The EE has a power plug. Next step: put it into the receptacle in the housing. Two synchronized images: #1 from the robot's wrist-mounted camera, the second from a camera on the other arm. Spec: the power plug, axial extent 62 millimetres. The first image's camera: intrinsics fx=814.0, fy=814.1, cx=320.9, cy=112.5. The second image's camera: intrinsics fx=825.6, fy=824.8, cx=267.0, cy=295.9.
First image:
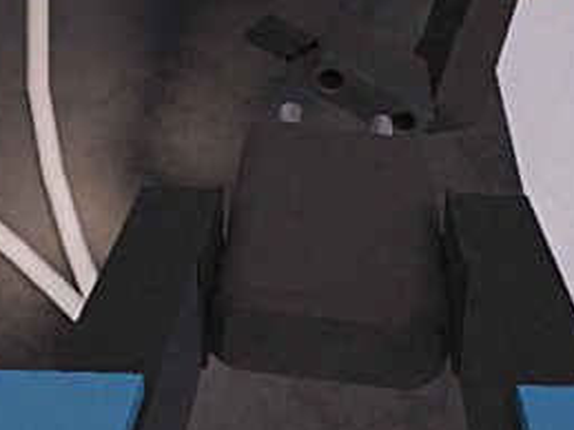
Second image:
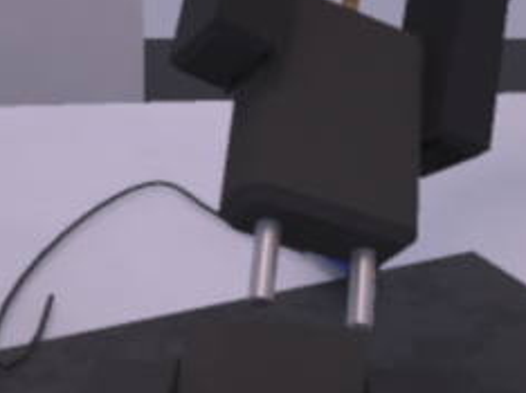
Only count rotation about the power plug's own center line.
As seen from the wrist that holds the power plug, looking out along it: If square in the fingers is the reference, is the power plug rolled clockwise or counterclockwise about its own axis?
Clockwise
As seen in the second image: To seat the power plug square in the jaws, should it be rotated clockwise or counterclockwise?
Clockwise
